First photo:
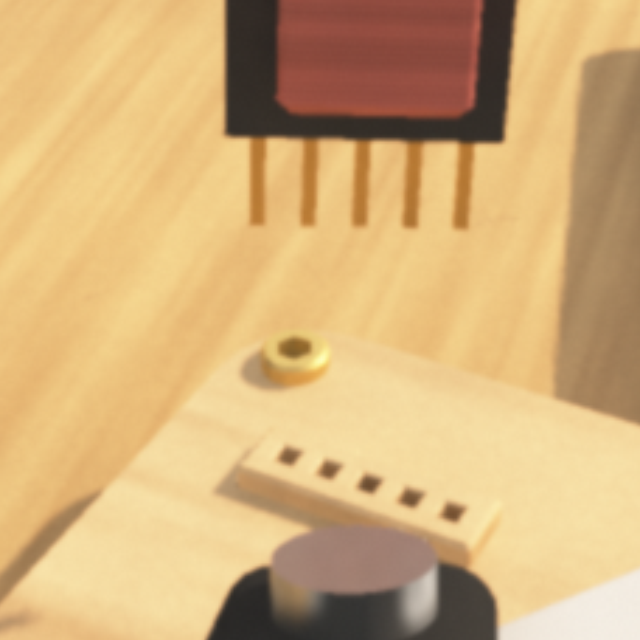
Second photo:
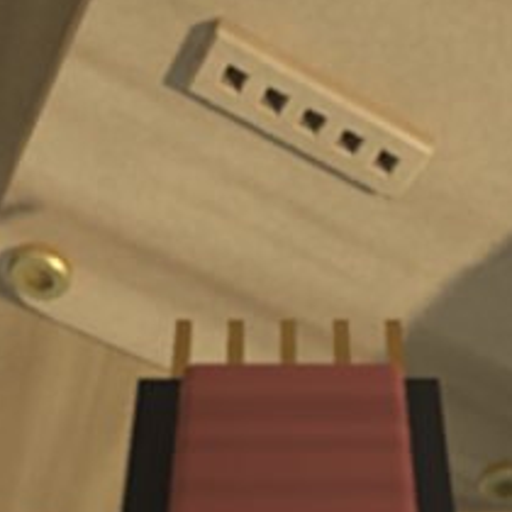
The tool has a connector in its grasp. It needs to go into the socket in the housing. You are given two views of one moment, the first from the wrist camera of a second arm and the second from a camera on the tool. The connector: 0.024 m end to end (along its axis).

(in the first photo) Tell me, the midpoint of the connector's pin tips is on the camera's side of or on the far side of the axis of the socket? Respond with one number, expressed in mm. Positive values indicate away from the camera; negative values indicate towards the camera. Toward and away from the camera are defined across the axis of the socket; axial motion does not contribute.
0
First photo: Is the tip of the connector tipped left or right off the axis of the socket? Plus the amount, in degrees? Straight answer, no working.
3.5° left
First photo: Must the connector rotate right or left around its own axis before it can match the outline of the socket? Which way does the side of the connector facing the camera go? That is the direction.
Left
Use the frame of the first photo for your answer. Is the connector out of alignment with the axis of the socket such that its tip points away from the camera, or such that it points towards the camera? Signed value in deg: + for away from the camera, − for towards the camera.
-4.0
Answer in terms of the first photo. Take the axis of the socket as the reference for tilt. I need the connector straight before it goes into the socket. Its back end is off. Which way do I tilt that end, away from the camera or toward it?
Toward the camera.
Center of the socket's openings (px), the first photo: [367, 482]
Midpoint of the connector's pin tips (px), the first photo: [358, 223]
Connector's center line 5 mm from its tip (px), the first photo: [362, 159]
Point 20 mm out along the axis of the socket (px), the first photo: [363, 268]
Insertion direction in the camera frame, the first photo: [-0.01, 0.83, 0.56]
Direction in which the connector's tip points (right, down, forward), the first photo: [-0.07, 0.86, 0.50]
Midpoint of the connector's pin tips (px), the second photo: [288, 326]
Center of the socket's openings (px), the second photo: [310, 122]
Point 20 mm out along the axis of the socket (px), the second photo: [295, 291]
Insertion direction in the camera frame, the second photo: [0.06, -0.81, 0.59]
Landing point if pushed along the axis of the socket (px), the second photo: [307, 120]
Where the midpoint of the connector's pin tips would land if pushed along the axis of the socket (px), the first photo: [364, 481]
